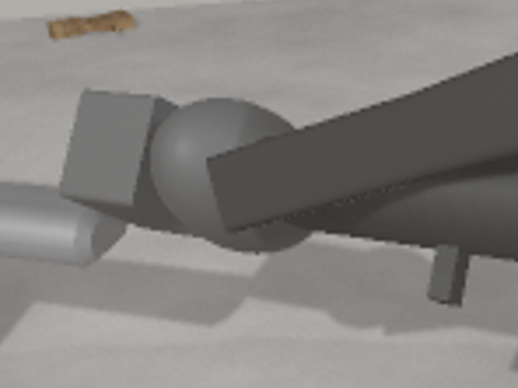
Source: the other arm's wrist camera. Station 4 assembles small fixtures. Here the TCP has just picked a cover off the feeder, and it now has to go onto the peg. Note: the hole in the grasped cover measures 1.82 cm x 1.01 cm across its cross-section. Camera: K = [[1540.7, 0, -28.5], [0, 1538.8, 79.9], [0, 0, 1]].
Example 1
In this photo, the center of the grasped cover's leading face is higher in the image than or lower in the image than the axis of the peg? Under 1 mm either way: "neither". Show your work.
Leading end at (114, 161), peg at (109, 230)
Gap along the axis ≈ 3.9 mm
Pushed straight on, it lands at (92, 159)
Its miss has a component of 69.4 px toward the top of the picture
Scale that way ≈ 6.09 px/mm
Offset = 69.4 / 6.09 = 11.4 mm
=> higher
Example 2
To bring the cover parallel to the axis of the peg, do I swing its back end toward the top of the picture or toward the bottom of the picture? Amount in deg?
2° up
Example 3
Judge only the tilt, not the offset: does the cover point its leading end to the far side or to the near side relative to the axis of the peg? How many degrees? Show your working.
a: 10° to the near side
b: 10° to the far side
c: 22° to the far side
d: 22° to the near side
If it were straight, the cover would be seen about 64° from end-on
It's seen about 54° from end-on
Its back end leans 64 - 54 = 10° to the near side, so its leading end points to the far side
=> b
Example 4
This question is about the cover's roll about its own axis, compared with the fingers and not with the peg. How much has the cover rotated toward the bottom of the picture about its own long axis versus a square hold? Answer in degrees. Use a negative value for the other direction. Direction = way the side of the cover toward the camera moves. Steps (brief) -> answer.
Across its leading end, its midline runs from (102, 213) to (126, 109)
Square in the fingers, that would run from (111, 214) to (117, 107)
So it's rolled about 16° toward the top of the picture
=> -16
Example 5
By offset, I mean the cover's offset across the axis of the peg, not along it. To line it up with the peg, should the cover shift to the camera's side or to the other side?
the other side
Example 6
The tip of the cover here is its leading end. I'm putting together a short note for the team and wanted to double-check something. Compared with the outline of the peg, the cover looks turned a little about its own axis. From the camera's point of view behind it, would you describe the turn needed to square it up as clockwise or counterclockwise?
Counterclockwise
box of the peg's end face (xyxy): [90, 206, 127, 255]
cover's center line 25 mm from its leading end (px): (248, 178)
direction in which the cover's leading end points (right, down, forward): [-0.74, -0.07, 0.66]
